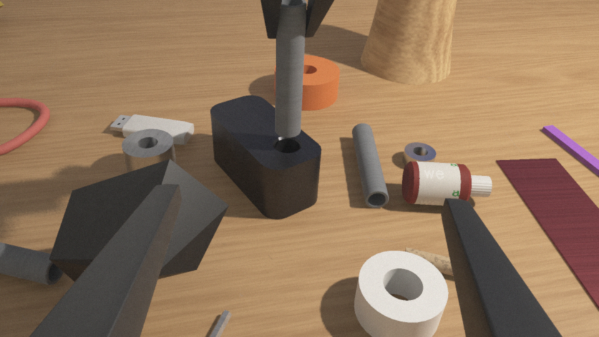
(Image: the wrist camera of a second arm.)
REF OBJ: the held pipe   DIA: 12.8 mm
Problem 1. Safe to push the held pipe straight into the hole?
Yes. It's lined up and straight, so guide it straight in.

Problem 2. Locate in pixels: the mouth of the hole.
[287, 144]

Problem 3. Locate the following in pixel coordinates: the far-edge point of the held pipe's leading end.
[288, 123]

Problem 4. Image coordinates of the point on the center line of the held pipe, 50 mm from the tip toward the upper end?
[290, 35]

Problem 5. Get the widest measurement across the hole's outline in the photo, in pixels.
25 px

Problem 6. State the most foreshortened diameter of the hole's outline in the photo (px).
15 px

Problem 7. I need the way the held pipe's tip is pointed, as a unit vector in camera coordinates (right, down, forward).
[-0.04, 0.78, 0.62]

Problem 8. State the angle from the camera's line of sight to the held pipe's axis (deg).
56°

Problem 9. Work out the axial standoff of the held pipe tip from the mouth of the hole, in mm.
8.7 mm

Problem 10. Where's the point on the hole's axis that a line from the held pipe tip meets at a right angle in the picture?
[287, 130]

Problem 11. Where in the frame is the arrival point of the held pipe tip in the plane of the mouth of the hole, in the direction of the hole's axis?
[287, 144]

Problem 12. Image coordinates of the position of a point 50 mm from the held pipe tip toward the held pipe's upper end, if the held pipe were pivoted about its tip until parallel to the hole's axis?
[290, 35]
